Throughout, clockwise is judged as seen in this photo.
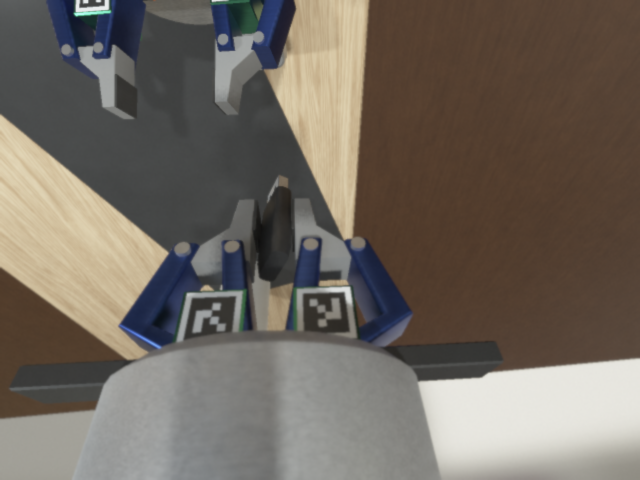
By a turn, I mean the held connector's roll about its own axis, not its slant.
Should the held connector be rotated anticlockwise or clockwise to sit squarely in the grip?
anticlockwise
